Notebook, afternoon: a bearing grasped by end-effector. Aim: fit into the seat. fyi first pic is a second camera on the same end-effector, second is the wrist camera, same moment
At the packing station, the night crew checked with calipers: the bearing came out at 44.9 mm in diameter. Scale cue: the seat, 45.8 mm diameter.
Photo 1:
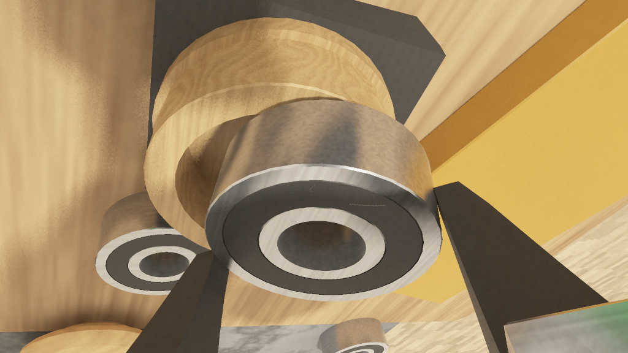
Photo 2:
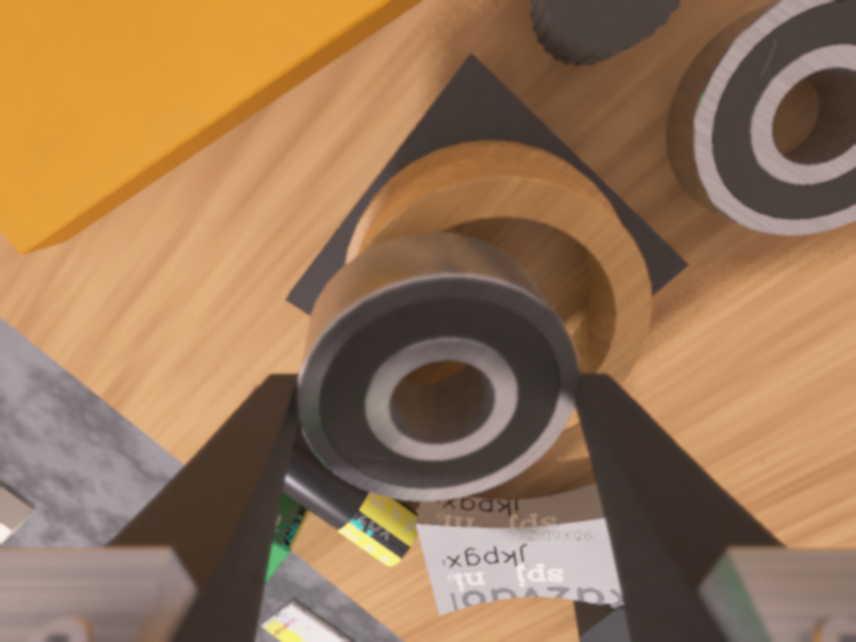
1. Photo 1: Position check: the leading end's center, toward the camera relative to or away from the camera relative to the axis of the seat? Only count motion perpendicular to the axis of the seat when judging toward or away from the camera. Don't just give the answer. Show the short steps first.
Photo 1: leading end at (325, 183), seat at (276, 192)
Photo 2: leading end at (429, 347), seat at (494, 333)
Let g be the gap along the axis, d the offset away from photo 1's camera, and s the offset to the right in photo 1
s ≈ 11.2 mm
In photo 1 it looks -2.1 mm out along the axis: 0.74 g + 0.67 d - 0.05 s = -2.1
In photo 2 it looks -0.2 mm out along the axis: 0.52 g - 0.7 d - 0.49 s = -0.2
Solving: g = 2.8 mm, d = -5.4 mm
Answer: Toward

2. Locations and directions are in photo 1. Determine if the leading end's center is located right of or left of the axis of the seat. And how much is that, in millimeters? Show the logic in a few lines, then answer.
Leading end at (325, 183), seat at (276, 192)
Gap along the axis ≈ 3.0 mm
Pushed straight in, it lands at (324, 174)
Its miss has a component of 48.7 px right
Scale that way ≈ 4.35 px/mm
Offset = 48.7 / 4.35 = 11.2 mm
Answer: Right, 11.2 mm

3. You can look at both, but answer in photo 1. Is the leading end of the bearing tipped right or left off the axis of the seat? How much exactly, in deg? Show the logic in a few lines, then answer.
Leading end at (325, 183)
10 mm back along its center line: (323, 220)
If it were straight, that would be at (329, 219)
The difference has a component of 6.1 px left
At about 4.92 px/mm, that's 6.1 / 4.92 = 1.2 mm
Its back end leans asin(1.2 / 10) = 7° that way, so its leading end points right
Answer: Right, 7°

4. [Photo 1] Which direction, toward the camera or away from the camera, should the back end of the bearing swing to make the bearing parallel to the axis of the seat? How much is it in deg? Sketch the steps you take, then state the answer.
If it were straight, the bearing would be seen about 46° from end-on
It's seen about 48° from end-on
Its back end leans 48 - 46 = 2° away from the camera, so its leading end points toward the camera
Answer: Toward, 2°

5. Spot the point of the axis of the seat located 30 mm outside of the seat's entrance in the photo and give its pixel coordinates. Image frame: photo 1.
(275, 314)

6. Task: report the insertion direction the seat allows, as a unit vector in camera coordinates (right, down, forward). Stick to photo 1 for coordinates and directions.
[-0.06, -0.71, 0.70]

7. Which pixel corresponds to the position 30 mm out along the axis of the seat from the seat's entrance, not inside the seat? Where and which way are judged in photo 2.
(519, 444)

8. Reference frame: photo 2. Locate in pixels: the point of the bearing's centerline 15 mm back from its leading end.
(441, 398)

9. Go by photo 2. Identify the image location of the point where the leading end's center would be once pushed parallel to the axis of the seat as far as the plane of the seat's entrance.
(429, 338)

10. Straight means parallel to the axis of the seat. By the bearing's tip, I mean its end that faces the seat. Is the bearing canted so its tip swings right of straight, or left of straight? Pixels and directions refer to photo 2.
Left

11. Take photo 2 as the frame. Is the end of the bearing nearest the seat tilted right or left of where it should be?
left
